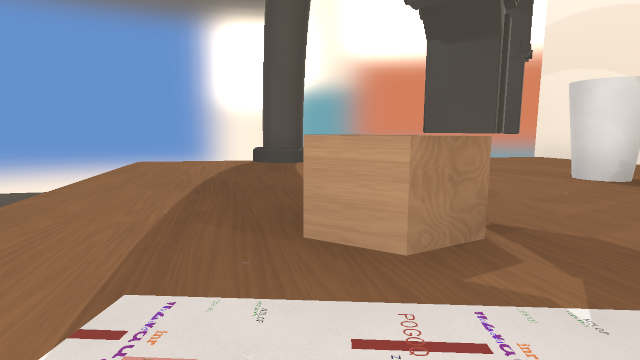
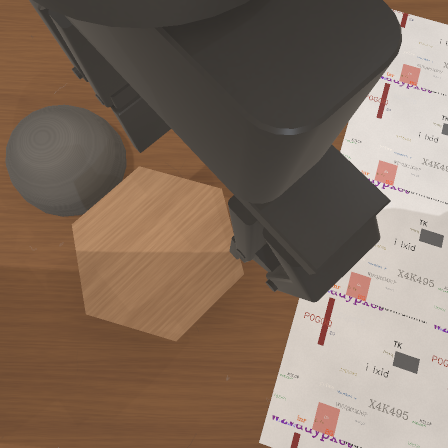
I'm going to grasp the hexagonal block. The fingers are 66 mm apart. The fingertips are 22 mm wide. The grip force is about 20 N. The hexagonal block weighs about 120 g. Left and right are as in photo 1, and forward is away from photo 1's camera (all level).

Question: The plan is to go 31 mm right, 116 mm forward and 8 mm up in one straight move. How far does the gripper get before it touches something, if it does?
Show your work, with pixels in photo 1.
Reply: Path of the gripper's tip: (479, 133) to (453, 122)
Height above the table: 43 mm to 51 mm
Nothing is in the way.
Answer: All the way
